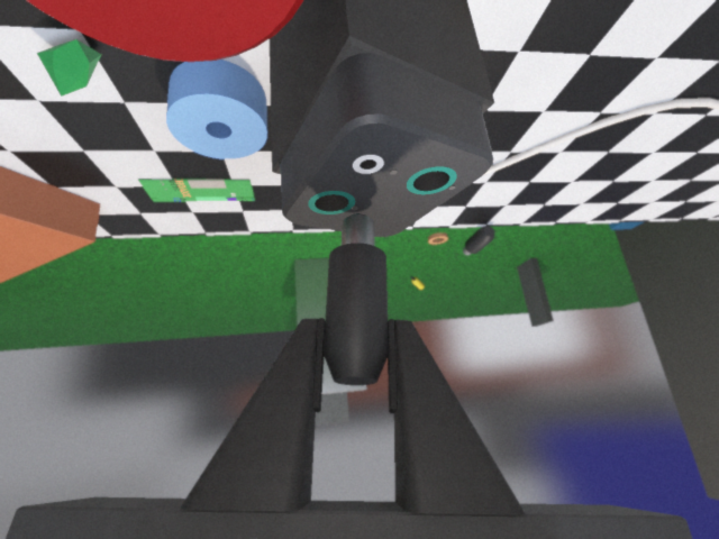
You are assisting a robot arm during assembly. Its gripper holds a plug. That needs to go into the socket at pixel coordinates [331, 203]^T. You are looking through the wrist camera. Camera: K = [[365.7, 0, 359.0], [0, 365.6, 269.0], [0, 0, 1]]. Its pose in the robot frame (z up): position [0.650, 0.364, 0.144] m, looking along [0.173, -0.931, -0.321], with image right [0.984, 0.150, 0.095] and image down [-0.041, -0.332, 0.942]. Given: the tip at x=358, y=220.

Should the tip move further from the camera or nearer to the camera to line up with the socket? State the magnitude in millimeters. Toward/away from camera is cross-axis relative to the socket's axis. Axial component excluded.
5.4 mm nearer
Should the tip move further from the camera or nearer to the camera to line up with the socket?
Nearer
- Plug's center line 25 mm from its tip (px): x=357, y=291
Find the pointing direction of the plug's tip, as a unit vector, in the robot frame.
[0.13, -0.14, -0.98]
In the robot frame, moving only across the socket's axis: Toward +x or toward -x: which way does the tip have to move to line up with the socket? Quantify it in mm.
8.6 mm -x
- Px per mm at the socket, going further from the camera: 1.6
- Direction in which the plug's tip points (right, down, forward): [0.01, -0.88, 0.47]
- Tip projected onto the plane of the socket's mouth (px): x=357, y=209
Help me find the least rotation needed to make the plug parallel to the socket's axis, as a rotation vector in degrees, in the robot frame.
[8, 8, 0]
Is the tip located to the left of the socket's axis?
No
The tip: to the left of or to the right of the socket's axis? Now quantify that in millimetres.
7.8 mm right
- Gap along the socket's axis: 3.9 mm
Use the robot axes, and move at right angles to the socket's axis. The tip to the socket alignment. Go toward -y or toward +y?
+y
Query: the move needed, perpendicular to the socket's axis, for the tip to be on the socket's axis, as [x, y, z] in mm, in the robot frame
[-8.6, 4.1, 0.0]
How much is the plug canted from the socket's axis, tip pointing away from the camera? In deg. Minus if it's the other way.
9
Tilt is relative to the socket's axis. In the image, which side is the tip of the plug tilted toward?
Right
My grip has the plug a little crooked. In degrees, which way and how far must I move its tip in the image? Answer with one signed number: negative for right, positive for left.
6°
